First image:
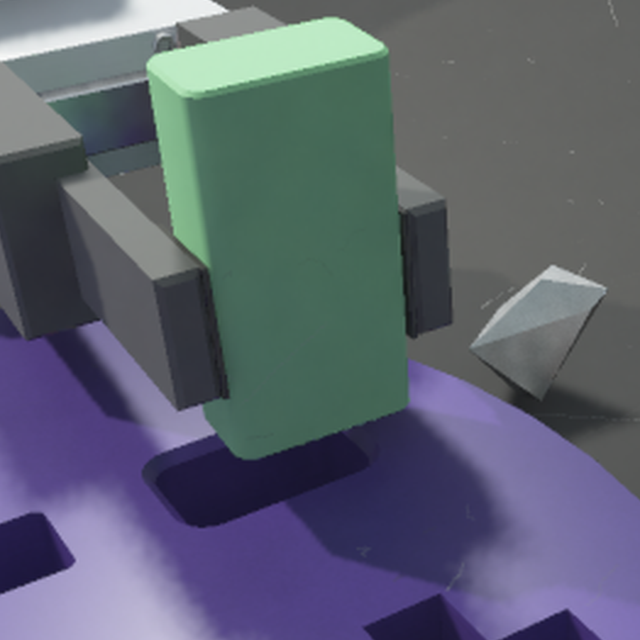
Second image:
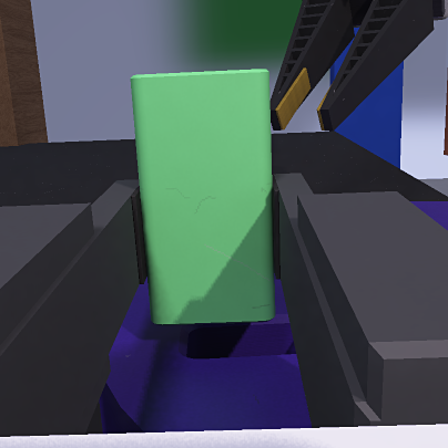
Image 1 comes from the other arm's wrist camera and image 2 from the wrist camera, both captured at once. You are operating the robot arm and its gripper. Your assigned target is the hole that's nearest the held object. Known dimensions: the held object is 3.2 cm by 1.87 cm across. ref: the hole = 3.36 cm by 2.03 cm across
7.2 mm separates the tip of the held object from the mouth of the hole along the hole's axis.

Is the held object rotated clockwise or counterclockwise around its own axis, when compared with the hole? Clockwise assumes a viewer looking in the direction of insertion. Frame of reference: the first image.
clockwise
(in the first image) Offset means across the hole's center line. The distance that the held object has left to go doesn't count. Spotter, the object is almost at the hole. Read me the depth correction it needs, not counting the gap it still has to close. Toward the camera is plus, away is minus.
+2.9 mm
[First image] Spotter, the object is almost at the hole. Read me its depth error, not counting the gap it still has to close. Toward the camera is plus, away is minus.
-2.9 mm
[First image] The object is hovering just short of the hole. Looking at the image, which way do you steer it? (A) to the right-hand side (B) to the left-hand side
B
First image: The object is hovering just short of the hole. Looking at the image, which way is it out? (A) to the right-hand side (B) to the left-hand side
A
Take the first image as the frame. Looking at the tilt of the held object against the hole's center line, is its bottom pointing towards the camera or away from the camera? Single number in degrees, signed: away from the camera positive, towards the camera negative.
0
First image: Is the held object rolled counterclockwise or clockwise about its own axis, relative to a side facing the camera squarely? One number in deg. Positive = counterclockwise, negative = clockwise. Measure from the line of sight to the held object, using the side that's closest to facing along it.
22
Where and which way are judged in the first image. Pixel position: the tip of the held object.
(307, 410)
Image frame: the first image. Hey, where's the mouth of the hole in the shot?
(261, 461)
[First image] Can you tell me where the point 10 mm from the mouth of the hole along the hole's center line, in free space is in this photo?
(255, 411)
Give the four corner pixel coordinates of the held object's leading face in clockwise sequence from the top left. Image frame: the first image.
(203, 413), (365, 361), (412, 407), (244, 463)
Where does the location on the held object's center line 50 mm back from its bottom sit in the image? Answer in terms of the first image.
(276, 128)
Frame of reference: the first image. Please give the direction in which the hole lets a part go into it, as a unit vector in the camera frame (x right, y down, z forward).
[0.03, 0.80, 0.60]
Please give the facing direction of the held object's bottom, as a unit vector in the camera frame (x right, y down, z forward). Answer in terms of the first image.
[0.03, 0.80, 0.60]
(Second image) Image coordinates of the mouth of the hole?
(249, 334)
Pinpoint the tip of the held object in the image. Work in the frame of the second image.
(214, 310)
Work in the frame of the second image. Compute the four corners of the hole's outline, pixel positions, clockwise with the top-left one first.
(188, 321), (305, 315), (318, 348), (185, 356)
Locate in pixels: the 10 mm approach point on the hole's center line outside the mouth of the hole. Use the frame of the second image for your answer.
(248, 299)
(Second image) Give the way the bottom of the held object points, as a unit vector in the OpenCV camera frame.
[0.04, 0.97, 0.24]
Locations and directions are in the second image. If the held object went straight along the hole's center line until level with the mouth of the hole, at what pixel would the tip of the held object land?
(215, 335)
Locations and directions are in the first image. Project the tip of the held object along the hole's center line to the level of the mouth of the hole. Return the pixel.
(311, 445)
